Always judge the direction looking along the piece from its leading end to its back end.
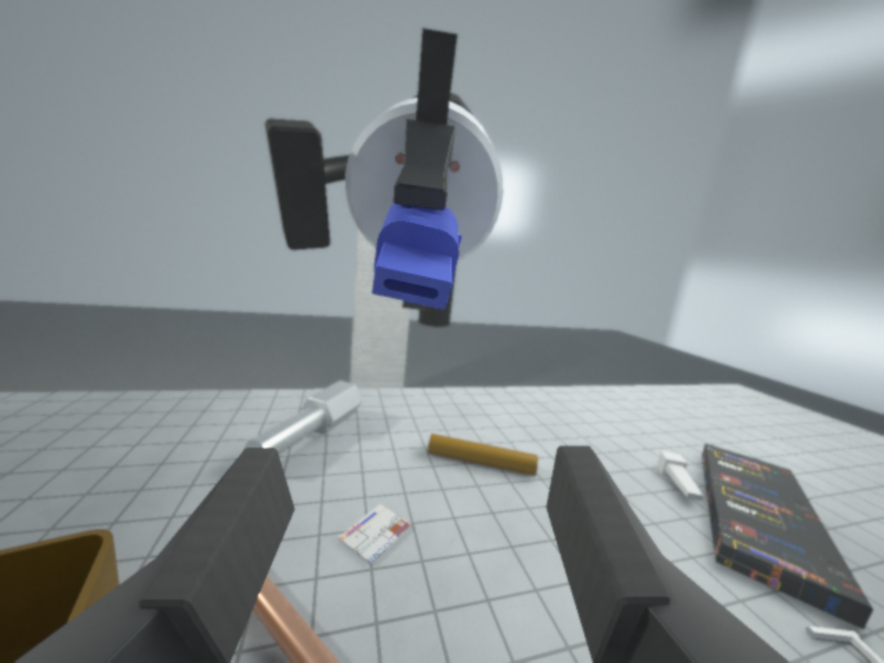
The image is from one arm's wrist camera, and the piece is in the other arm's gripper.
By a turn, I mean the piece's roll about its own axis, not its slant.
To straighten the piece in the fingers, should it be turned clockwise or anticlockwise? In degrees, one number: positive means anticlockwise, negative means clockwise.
6
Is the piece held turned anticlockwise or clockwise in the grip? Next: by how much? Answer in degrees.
6° clockwise
